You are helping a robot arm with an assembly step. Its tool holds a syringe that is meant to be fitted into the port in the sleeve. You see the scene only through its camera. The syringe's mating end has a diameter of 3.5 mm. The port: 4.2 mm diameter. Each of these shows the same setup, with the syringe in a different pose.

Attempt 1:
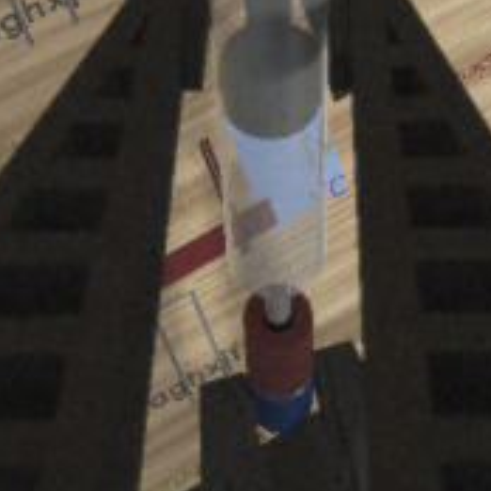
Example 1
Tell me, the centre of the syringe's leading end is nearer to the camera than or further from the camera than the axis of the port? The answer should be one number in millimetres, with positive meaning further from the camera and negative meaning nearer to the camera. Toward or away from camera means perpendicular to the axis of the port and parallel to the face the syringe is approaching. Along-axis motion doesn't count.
0
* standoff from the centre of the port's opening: 1 mm

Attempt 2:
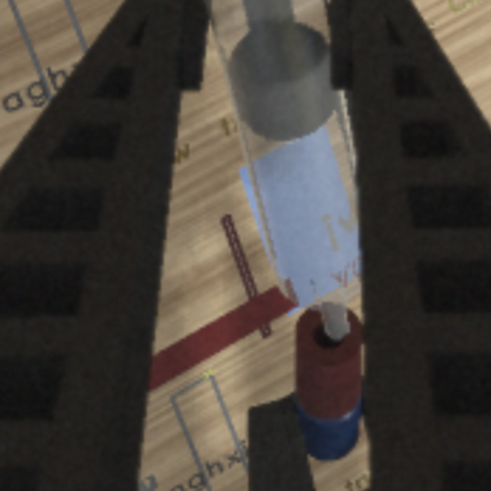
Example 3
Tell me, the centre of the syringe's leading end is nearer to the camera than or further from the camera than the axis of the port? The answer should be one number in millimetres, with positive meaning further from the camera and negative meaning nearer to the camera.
-2
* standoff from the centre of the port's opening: 4 mm

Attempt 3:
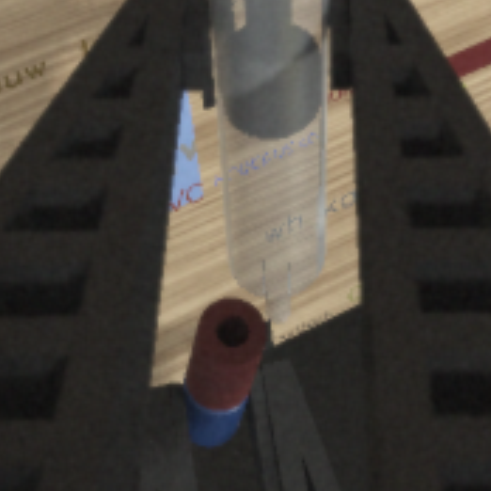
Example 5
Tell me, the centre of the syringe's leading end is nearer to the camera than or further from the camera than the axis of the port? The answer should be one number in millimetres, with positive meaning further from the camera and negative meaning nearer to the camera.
2
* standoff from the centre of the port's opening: 3 mm
